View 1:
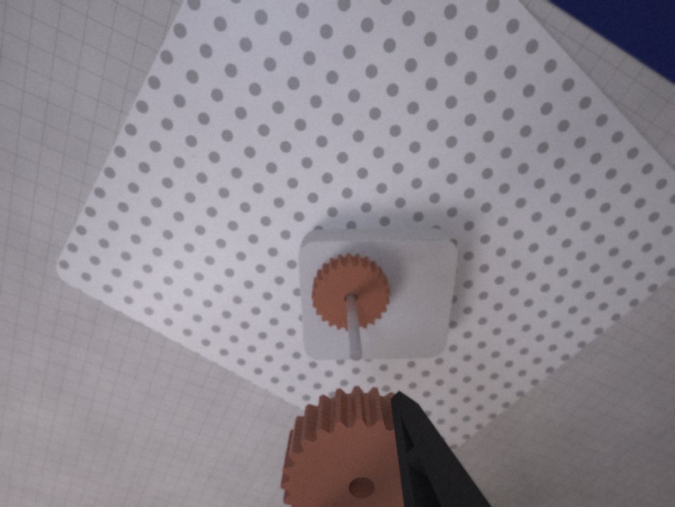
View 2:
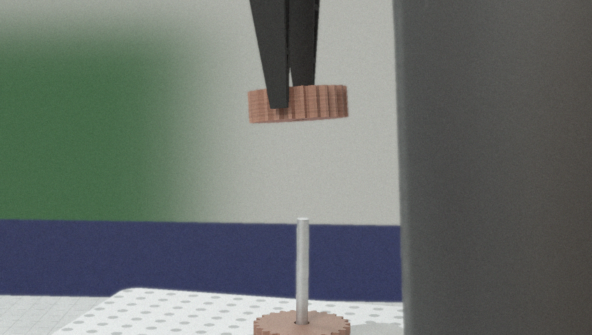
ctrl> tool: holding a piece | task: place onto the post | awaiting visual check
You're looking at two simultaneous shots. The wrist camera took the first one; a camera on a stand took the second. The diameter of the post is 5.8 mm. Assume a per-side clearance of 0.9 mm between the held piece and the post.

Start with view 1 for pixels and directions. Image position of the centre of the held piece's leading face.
(358, 447)
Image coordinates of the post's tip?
(356, 355)
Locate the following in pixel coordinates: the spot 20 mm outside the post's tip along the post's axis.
(359, 389)
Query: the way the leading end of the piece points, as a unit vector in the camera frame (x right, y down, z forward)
[0.00, -0.26, 0.97]
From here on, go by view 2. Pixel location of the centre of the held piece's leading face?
(299, 119)
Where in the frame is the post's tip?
(303, 218)
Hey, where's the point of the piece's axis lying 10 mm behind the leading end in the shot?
(297, 98)
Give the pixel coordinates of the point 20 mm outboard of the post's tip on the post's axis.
(303, 176)
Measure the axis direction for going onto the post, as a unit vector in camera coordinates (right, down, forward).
[-0.01, 0.99, 0.14]
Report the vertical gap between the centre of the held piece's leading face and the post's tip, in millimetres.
46.9
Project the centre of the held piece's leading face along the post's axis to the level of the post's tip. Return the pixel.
(297, 218)
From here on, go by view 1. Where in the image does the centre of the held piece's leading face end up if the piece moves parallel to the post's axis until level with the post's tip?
(351, 353)
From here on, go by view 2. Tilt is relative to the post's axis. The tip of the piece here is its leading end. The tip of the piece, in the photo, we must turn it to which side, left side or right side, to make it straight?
left
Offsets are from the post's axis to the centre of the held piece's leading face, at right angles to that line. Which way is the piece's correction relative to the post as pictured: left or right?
Right
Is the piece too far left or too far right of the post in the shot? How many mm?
Left, 2.4 mm
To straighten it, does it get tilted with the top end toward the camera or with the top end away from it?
Top toward
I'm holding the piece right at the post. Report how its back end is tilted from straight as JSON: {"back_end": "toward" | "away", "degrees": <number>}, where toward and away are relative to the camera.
{"back_end": "away", "degrees": 7}
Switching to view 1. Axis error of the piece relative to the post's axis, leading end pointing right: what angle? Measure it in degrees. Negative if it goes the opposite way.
0
